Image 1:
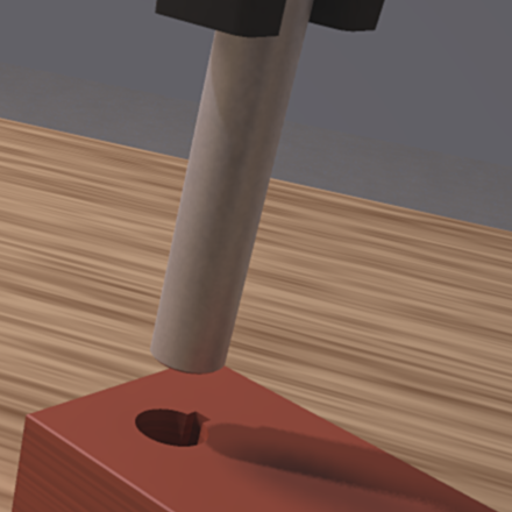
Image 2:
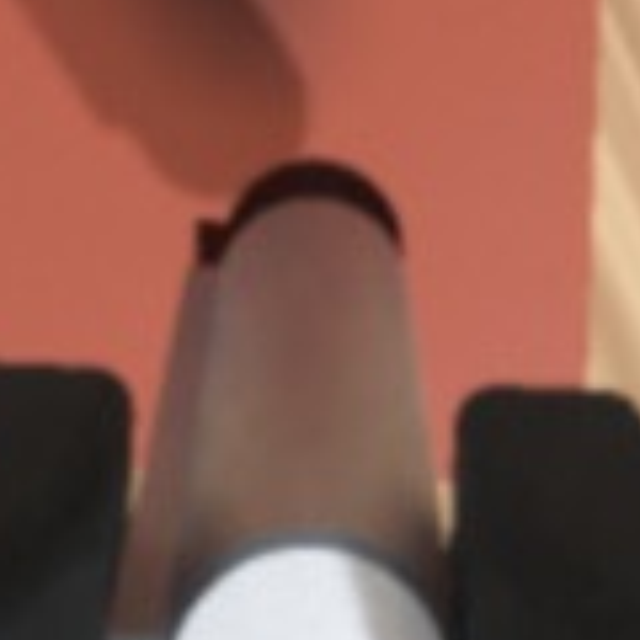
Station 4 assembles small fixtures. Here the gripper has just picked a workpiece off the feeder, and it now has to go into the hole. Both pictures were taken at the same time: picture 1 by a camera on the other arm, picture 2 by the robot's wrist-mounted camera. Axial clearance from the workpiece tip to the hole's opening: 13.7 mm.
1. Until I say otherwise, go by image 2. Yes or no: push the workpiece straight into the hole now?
Yes. It's lined up and straight, so slide it straight in.
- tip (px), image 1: [186, 358]
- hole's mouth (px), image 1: [171, 427]
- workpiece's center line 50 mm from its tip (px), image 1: [253, 61]
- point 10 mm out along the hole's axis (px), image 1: [182, 377]
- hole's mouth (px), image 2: [313, 249]
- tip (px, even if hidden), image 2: [312, 293]
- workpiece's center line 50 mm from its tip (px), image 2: [310, 527]
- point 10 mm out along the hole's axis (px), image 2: [312, 280]
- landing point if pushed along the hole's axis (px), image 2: [313, 249]
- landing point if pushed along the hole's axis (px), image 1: [171, 427]

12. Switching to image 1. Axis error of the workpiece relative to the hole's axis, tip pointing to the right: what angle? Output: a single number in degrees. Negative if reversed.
0.0
